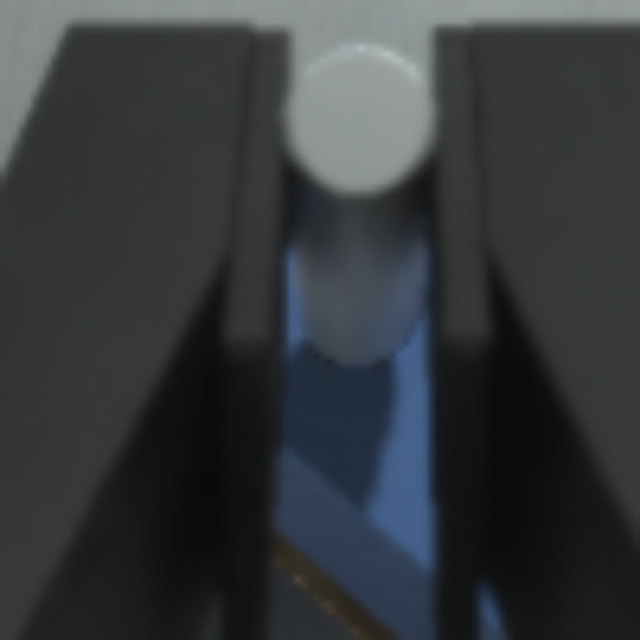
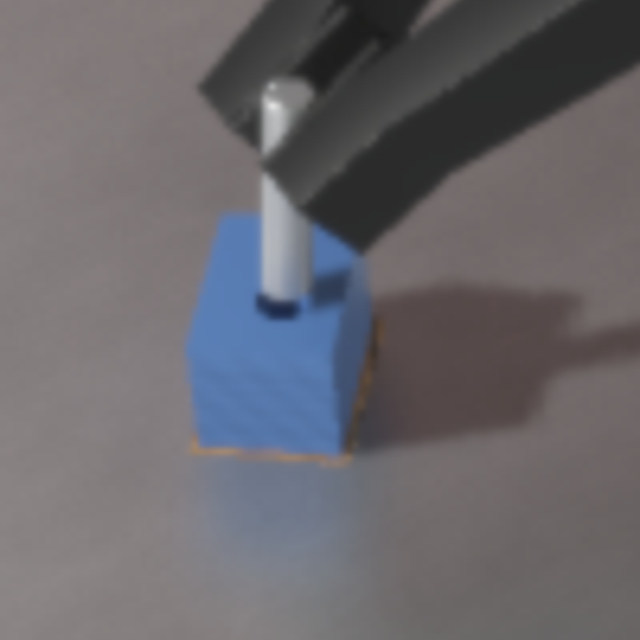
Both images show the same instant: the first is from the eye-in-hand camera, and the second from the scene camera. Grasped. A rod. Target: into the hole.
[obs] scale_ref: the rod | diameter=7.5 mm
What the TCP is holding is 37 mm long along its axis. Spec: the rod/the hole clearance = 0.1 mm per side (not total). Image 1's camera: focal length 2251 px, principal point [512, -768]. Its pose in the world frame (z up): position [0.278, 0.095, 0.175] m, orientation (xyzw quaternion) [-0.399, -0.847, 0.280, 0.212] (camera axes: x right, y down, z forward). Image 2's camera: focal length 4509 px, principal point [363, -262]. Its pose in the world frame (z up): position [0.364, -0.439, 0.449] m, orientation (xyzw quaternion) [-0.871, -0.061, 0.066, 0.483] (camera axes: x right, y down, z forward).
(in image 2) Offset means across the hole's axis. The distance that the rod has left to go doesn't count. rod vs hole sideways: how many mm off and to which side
0.9 mm, right

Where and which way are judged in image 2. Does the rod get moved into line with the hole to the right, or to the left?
left

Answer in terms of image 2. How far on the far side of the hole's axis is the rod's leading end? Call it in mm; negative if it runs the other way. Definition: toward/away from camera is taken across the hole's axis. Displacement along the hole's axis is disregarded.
+0.3

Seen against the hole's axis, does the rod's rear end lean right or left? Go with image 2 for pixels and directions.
Right

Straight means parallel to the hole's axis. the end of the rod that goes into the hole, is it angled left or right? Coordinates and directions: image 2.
left

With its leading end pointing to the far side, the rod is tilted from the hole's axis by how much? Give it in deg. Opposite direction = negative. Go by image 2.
-2

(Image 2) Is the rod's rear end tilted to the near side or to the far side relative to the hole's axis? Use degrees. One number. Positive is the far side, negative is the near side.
+2
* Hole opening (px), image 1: [358, 300]
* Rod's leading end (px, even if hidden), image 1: [358, 300]
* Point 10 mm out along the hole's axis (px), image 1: [359, 242]
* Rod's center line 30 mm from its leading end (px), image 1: [359, 161]
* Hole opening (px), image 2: [282, 300]
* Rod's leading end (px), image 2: [286, 285]
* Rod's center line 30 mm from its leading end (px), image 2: [289, 130]
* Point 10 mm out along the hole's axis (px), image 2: [277, 252]
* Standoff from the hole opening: 2.7 mm
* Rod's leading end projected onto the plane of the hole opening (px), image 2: [288, 298]
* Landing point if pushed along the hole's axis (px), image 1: [357, 316]
